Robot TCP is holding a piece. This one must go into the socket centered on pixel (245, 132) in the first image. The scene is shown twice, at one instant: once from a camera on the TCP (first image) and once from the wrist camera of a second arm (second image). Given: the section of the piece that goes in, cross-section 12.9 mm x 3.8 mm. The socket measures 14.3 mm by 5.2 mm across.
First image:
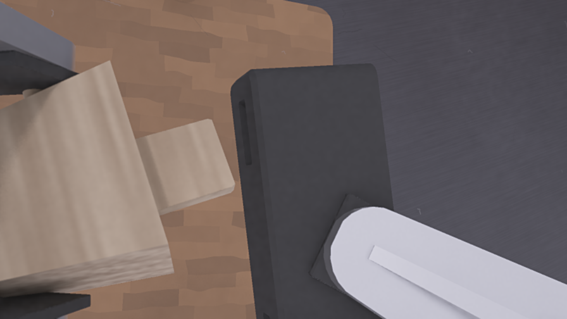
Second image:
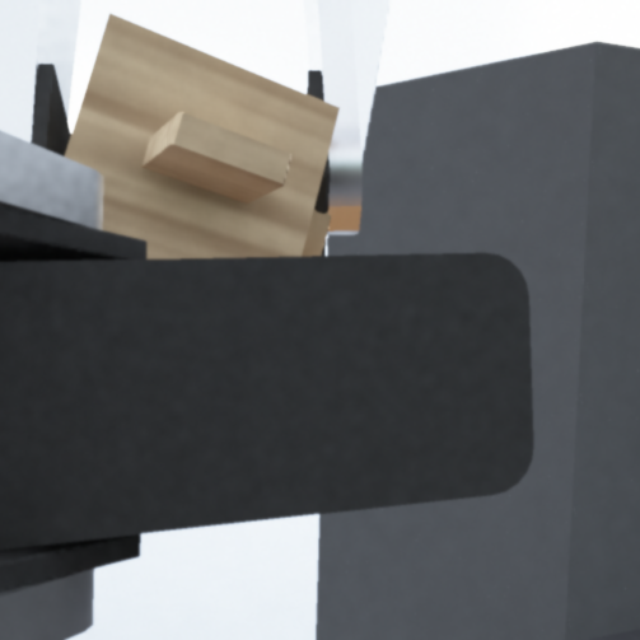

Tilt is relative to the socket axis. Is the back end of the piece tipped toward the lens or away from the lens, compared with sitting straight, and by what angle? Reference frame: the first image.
Away from the lens, 4°
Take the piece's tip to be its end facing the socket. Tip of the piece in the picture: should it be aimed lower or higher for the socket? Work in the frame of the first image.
lower
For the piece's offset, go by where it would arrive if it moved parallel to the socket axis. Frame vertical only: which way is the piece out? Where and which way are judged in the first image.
Toward the bottom
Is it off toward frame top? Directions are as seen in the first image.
No
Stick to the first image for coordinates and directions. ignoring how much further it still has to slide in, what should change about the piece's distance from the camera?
make it farther
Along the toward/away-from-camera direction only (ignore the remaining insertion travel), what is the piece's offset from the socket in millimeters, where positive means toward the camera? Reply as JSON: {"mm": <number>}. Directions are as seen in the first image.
{"mm": 23}
